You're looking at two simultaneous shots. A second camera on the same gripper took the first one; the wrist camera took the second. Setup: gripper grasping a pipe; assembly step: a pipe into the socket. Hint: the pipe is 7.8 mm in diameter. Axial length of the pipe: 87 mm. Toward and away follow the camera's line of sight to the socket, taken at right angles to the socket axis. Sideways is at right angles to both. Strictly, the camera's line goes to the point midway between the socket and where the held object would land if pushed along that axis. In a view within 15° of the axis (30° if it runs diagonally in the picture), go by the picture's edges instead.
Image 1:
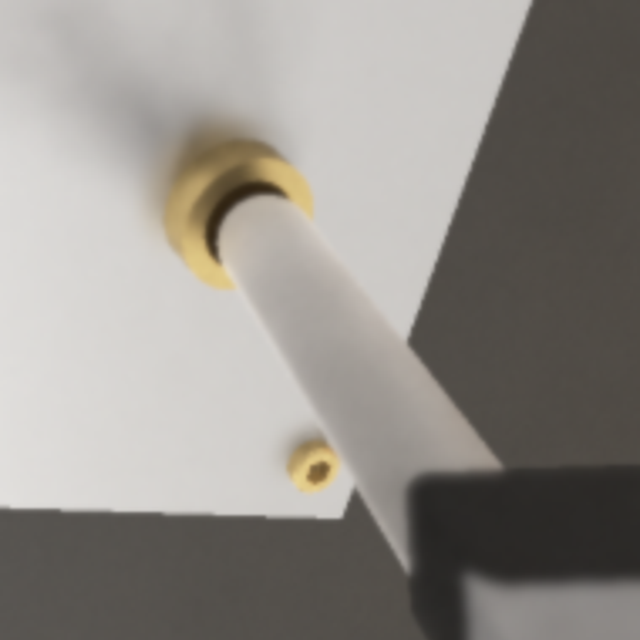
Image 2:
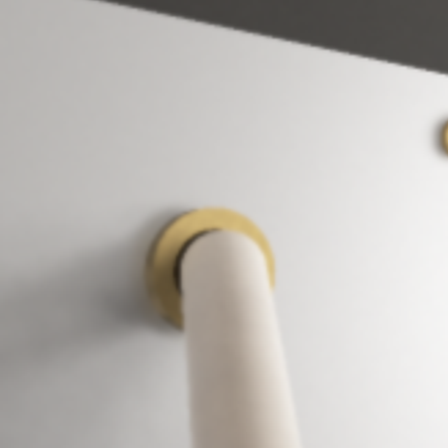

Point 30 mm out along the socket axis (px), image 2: [326, 263]

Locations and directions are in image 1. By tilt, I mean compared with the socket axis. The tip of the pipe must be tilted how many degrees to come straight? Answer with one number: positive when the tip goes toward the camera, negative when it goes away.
+24°

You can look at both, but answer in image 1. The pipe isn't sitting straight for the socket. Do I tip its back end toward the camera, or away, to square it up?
Away
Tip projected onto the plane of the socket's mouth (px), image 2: [214, 272]

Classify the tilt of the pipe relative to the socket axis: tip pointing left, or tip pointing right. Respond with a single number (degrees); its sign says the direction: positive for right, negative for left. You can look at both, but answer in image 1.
4

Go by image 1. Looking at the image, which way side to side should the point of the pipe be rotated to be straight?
Left
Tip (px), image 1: [267, 244]
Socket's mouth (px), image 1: [248, 225]
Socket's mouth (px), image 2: [214, 272]
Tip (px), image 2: [223, 271]
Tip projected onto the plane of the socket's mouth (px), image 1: [249, 225]
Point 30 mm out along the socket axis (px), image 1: [479, 467]
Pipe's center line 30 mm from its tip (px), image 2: [239, 400]
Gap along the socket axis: 0.28 cm
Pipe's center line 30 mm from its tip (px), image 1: [369, 392]
